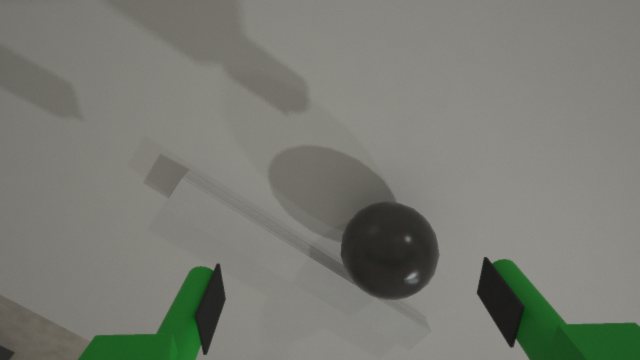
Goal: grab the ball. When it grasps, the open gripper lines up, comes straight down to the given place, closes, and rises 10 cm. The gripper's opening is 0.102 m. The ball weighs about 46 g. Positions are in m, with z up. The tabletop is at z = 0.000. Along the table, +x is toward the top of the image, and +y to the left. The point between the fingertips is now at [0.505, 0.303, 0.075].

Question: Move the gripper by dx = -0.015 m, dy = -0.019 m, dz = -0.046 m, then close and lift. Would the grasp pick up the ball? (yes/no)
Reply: yes

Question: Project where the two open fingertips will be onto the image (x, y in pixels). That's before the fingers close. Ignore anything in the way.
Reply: [282, 246] and [471, 242]

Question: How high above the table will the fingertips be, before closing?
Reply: 0.029 m

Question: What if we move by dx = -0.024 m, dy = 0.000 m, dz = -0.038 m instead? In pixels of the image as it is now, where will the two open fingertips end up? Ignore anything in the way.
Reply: [246, 269] and [439, 265]

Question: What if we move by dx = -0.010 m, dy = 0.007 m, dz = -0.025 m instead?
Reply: [223, 262] and [438, 257]

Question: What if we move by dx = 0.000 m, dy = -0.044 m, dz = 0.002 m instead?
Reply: [334, 283] and [593, 277]

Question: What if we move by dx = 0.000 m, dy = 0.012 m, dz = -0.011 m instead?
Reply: [201, 264] and [440, 258]

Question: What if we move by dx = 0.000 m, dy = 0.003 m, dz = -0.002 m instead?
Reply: [218, 278] and [471, 272]

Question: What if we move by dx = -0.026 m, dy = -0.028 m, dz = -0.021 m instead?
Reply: [297, 294] and [508, 289]
